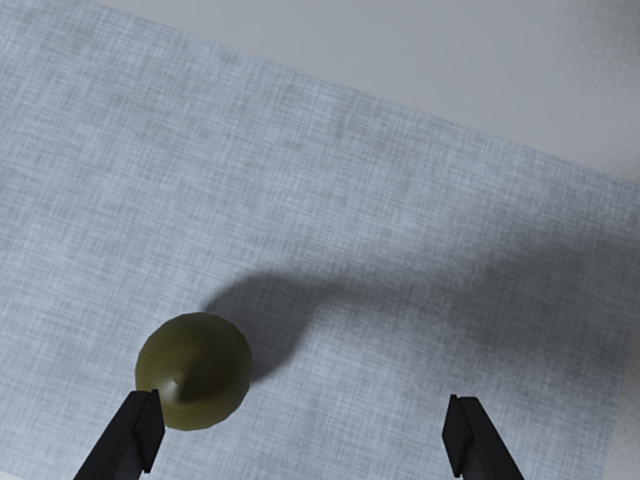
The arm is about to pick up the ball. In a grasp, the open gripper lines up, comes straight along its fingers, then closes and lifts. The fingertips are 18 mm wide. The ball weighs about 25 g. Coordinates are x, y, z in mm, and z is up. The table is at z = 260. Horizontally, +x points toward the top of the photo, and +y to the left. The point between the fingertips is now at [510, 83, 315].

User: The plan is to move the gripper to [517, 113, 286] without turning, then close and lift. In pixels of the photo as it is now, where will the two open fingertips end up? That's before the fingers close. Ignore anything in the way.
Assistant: [107, 374] and [339, 378]

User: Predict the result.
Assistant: It's held firmly, and lifts cleanly.
